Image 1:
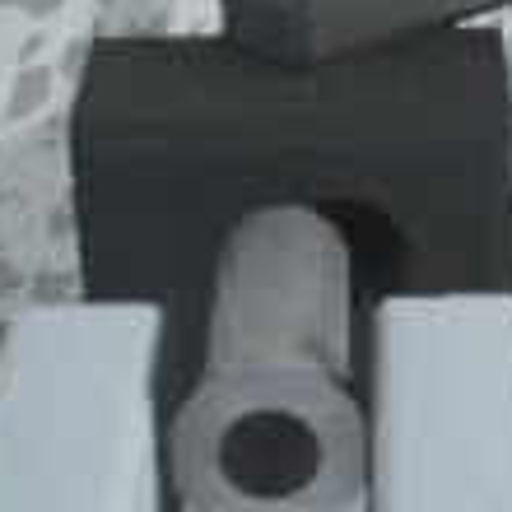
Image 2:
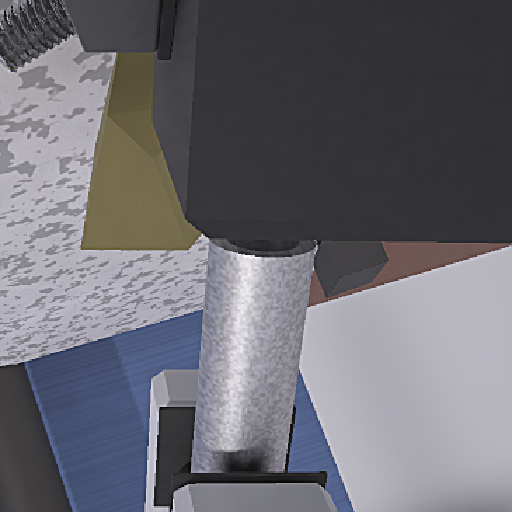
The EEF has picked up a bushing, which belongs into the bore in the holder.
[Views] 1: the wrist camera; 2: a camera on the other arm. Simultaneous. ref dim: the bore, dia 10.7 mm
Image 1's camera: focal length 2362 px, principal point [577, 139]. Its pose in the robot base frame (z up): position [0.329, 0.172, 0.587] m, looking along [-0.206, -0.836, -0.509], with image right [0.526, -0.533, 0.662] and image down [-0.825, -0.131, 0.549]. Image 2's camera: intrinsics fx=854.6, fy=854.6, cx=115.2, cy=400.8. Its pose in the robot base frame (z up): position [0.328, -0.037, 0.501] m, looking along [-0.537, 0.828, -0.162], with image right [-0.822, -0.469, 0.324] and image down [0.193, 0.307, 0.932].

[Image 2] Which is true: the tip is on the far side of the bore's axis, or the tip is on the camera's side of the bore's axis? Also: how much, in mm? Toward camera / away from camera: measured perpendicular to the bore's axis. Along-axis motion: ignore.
far side, 4.0 mm
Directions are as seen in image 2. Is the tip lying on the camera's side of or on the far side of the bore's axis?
far side
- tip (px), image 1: [284, 264]
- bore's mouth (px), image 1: [343, 260]
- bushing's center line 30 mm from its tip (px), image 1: [270, 444]
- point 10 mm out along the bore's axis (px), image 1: [342, 312]
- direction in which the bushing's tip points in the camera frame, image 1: [-0.08, -0.37, 0.92]
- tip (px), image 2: [262, 239]
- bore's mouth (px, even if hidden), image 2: [304, 196]
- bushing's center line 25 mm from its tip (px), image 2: [238, 453]
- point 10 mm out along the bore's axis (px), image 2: [291, 299]
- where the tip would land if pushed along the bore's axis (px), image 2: [268, 182]
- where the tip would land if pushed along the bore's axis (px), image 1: [286, 236]
